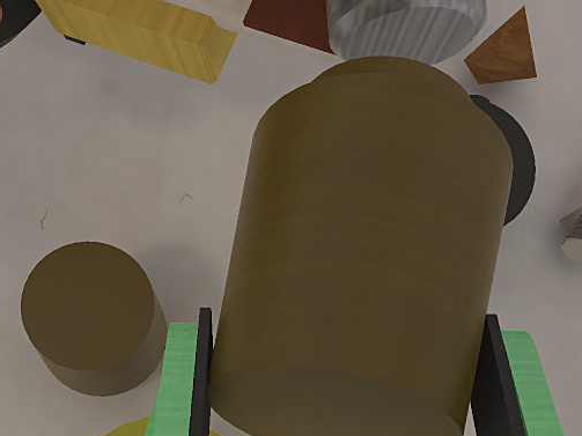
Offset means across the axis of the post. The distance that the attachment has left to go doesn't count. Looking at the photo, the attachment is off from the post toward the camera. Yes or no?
No
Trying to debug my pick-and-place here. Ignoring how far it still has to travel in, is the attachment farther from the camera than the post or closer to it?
Farther
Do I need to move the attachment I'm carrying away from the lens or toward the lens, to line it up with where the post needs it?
I need to move it toward the lens.
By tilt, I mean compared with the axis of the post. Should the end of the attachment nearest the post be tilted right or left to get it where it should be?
left
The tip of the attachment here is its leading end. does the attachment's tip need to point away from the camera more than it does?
no
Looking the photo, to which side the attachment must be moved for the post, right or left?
Right
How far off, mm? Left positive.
4.6 mm
